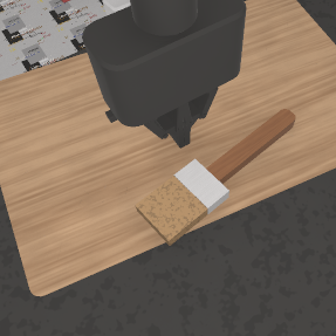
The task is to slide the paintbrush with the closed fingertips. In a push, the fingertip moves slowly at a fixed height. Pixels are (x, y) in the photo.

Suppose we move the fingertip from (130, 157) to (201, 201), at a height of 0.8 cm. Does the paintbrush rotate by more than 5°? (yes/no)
yes
